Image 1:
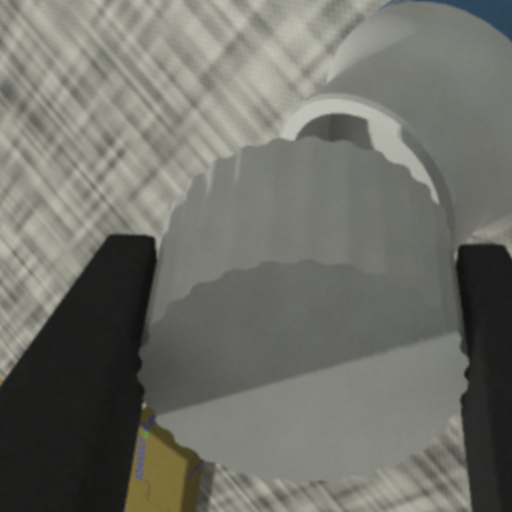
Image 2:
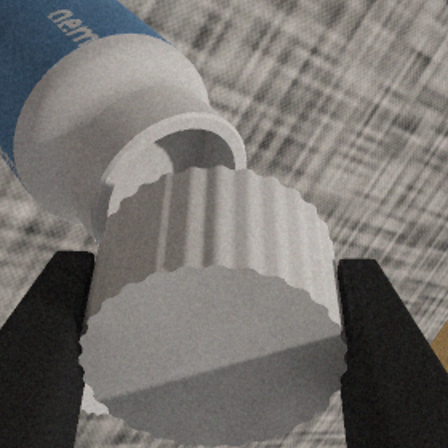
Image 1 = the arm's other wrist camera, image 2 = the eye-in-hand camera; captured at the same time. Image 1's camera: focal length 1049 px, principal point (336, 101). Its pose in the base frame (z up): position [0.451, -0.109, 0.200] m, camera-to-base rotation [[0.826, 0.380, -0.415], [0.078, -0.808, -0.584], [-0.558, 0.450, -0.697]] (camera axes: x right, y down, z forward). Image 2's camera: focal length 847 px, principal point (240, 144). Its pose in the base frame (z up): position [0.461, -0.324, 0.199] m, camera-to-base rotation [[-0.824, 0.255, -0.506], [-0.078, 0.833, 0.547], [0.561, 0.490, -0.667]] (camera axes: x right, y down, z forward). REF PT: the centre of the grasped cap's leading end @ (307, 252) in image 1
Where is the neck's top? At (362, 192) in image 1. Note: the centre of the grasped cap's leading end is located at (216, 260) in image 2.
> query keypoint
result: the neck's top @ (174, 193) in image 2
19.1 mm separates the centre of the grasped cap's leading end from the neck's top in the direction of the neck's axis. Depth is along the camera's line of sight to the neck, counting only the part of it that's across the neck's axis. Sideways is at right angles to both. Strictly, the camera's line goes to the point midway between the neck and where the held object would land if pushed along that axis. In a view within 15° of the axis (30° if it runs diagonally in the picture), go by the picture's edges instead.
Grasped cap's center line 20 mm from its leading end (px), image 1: (304, 354)
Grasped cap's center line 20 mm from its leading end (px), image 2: (214, 342)
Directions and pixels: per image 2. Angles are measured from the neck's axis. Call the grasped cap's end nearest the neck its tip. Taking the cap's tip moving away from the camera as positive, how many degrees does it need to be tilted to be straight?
-20°
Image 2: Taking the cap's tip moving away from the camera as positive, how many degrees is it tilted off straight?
20°
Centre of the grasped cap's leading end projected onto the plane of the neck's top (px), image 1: (375, 187)
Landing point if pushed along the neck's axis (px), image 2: (164, 204)
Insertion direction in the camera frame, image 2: [-0.56, -0.49, 0.67]
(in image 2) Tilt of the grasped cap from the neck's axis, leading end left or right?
Right
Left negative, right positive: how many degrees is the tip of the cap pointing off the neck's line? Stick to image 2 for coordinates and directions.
28°
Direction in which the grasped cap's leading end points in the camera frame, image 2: [0.00, -0.57, 0.82]
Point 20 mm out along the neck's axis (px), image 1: (291, 259)
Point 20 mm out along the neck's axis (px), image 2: (229, 250)
